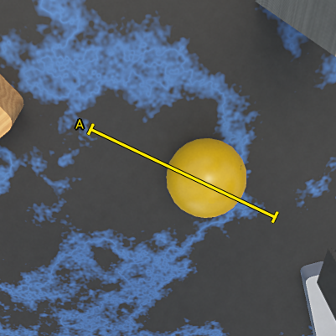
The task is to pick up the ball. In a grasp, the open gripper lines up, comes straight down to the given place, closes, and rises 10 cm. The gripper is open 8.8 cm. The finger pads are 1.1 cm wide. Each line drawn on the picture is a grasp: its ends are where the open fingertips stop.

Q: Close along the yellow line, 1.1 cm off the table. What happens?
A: It's held firmly, and lifts cleanly.
